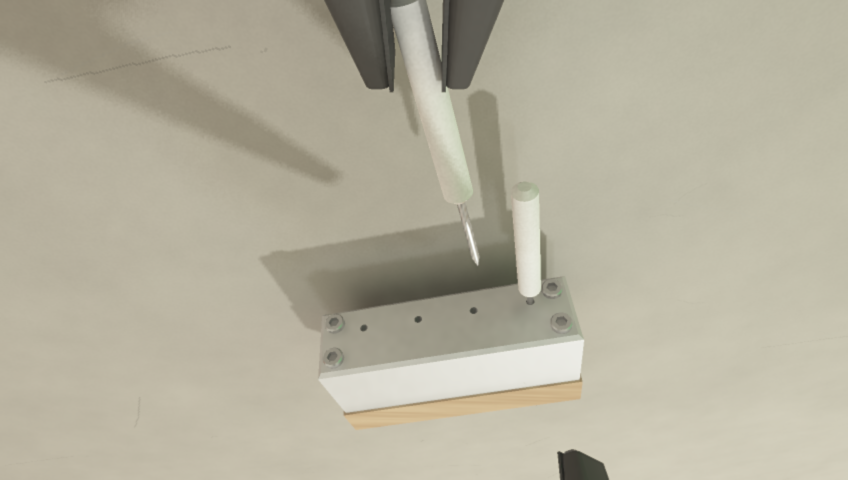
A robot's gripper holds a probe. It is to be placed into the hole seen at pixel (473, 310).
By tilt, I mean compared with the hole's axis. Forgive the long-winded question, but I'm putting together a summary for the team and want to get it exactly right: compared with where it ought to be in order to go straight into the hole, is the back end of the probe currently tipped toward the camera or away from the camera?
Away

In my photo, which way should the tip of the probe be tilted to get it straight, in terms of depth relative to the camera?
Away from the camera

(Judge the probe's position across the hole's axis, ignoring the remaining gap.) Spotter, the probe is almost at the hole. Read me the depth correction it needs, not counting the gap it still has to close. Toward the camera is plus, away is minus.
-9.7 mm

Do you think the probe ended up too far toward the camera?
Yes

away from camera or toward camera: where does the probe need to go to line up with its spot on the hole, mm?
away from camera, 9.7 mm

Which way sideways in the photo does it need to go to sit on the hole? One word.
left

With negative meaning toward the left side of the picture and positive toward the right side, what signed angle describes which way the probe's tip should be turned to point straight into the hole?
-3°

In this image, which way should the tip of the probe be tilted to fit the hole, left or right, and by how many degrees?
Left, 3 degrees
